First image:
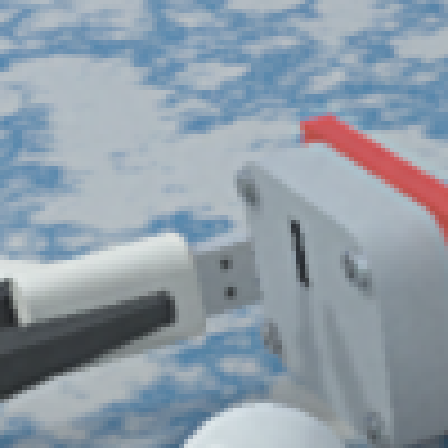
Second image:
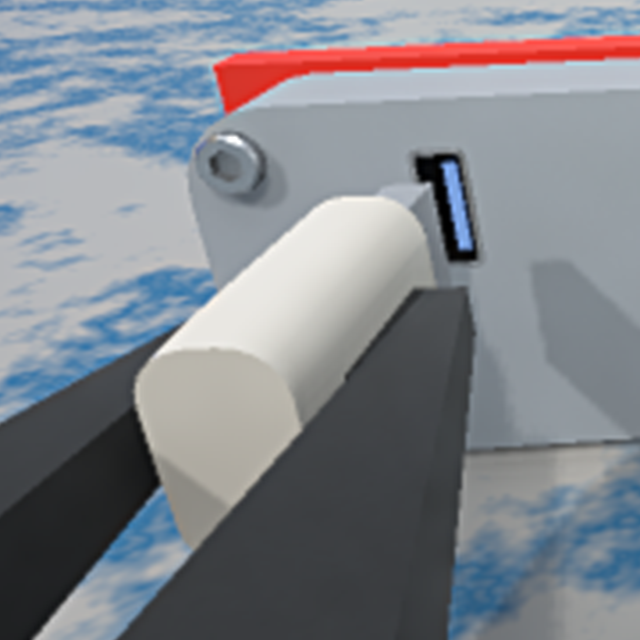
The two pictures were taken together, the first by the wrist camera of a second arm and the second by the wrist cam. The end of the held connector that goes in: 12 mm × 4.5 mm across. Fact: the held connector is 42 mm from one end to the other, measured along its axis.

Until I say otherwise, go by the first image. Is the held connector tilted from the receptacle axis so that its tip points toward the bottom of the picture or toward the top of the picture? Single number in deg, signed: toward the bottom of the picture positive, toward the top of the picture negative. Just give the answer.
0
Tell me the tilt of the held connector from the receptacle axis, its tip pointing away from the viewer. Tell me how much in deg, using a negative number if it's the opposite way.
0
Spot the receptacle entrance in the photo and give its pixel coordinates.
(299, 253)
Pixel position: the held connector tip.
(252, 266)
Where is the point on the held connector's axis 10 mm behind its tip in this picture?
(200, 280)
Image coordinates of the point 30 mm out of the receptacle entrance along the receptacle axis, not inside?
(142, 297)
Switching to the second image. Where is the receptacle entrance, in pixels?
(446, 209)
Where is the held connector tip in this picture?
(420, 240)
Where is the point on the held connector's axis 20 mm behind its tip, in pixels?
(348, 327)
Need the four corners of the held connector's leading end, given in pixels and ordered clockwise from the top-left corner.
(384, 184), (432, 182), (455, 294), (409, 297)
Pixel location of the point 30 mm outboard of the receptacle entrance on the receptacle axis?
(343, 332)
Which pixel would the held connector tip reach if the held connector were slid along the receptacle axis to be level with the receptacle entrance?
(447, 209)
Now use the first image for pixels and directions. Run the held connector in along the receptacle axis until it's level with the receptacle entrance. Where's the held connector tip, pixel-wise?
(299, 253)
